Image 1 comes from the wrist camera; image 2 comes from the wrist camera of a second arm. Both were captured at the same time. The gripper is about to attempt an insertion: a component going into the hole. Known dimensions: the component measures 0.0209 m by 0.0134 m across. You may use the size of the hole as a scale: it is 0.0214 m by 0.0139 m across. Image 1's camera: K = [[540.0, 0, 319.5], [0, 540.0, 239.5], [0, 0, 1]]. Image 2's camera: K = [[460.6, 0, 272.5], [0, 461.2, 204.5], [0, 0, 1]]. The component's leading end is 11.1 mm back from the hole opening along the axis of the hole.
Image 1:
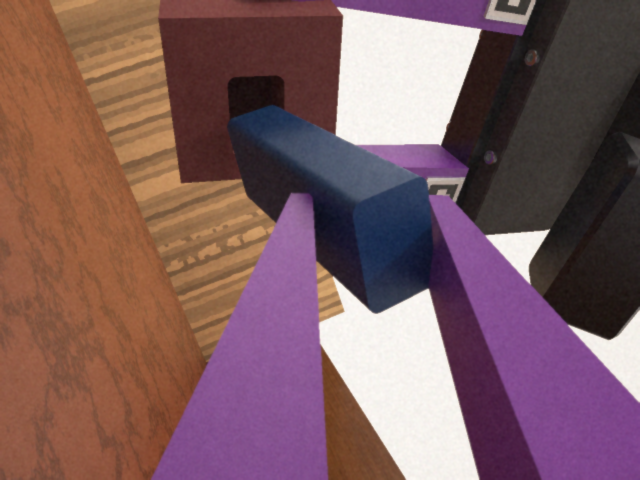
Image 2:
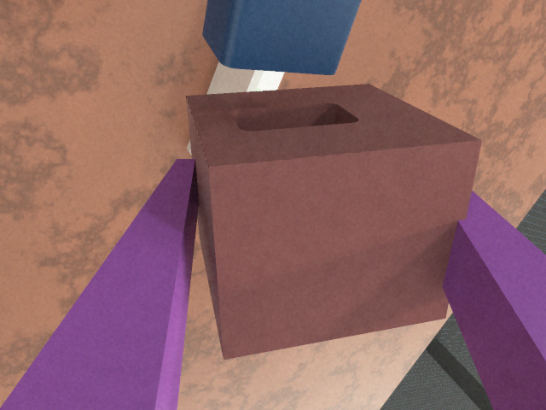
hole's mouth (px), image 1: (257,117)
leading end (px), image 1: (262,153)
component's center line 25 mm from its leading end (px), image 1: (307,185)
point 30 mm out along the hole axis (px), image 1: (272,179)
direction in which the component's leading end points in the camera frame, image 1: [-0.45, -0.39, 0.80]
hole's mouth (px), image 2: (292,115)
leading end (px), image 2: (269,53)
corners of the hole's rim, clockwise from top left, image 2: (228,110), (334,102), (363,121), (241,132)
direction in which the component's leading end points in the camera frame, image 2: [-0.25, 0.75, 0.62]
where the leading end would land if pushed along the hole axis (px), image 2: (270,117)
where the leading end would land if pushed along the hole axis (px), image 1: (257,132)

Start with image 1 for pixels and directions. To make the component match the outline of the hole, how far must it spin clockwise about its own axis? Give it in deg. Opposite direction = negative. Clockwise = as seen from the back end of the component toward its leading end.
10

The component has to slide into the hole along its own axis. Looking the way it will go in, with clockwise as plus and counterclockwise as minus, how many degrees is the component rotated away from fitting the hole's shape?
-10°

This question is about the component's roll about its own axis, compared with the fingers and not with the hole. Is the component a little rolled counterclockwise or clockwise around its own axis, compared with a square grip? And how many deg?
14° counterclockwise

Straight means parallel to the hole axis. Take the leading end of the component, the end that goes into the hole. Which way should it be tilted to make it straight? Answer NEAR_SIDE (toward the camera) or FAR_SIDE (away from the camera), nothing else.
NEAR_SIDE

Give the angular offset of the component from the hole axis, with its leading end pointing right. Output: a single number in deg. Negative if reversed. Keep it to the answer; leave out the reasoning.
-17

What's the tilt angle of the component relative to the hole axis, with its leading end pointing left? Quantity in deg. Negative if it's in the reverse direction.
17

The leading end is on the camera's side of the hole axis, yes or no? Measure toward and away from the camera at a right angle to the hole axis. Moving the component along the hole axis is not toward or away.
no

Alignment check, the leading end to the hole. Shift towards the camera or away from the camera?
towards

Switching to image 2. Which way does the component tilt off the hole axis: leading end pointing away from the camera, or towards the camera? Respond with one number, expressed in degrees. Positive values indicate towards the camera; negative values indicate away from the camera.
-12

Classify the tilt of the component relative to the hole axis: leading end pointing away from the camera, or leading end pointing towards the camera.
away
